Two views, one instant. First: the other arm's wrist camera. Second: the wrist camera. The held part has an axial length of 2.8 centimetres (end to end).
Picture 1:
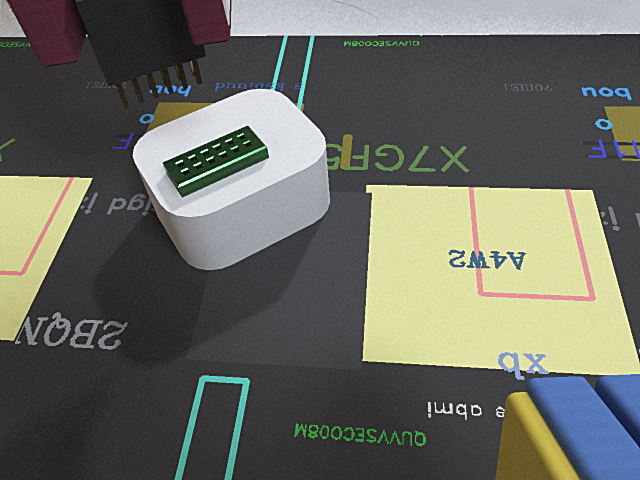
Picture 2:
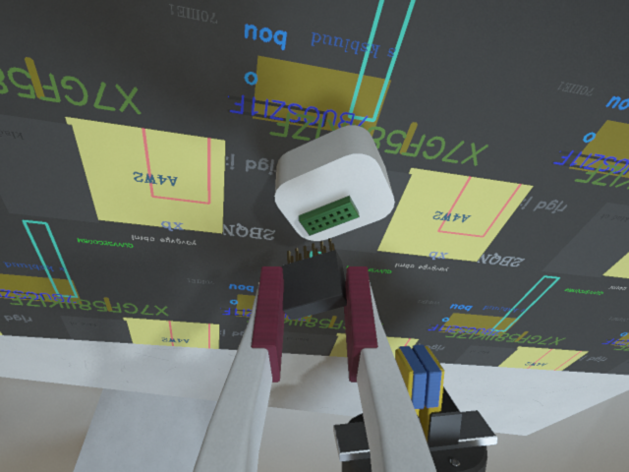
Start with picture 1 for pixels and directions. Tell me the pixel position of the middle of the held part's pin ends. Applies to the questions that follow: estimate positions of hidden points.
(161, 90)
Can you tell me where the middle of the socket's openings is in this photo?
(214, 153)
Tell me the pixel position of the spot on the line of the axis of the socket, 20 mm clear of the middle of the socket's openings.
(196, 88)
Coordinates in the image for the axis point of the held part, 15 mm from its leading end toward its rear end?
(144, 33)
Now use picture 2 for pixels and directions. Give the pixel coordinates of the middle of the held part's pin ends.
(310, 247)
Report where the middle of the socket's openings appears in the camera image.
(329, 219)
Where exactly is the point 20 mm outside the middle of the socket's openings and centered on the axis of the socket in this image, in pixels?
(332, 253)
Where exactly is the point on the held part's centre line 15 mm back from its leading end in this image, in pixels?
(313, 278)
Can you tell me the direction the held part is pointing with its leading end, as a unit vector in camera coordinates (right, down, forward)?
[-0.07, -0.75, 0.66]
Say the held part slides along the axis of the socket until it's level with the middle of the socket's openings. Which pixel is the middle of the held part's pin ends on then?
(309, 215)
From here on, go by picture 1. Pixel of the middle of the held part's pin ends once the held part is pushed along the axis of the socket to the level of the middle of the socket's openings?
(181, 150)
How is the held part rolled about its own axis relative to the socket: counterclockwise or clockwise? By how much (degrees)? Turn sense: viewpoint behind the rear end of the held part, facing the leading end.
clockwise, 5°
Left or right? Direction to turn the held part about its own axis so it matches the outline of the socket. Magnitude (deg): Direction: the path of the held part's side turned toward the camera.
right, 5°
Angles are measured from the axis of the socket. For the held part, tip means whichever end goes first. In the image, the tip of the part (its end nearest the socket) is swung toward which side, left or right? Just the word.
left
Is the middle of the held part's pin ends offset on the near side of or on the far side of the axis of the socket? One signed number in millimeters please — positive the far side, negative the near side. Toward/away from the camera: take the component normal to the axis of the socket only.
4.5
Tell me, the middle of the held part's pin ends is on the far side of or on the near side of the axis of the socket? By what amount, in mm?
far side, 4.5 mm
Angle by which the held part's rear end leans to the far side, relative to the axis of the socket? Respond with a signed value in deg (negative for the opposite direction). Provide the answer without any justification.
-3
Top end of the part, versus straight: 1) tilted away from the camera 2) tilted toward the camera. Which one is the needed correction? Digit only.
1
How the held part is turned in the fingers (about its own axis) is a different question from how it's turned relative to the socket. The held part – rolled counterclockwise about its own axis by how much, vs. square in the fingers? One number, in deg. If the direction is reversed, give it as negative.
21
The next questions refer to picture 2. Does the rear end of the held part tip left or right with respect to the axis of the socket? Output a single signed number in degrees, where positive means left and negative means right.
-2
